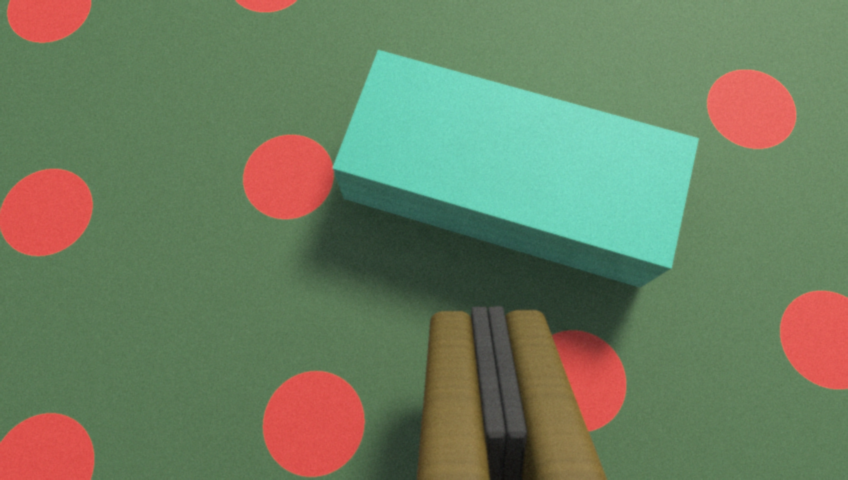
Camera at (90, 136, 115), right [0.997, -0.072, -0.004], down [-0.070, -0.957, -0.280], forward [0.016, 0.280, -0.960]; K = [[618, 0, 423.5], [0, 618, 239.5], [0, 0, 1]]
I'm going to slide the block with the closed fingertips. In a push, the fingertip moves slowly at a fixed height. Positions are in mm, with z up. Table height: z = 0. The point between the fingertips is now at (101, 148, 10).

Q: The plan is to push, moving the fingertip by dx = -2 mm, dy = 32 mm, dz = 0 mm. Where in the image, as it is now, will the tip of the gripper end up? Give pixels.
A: (455, 166)

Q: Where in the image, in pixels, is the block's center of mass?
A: (511, 170)

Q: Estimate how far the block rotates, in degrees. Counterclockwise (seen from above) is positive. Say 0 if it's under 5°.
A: -15
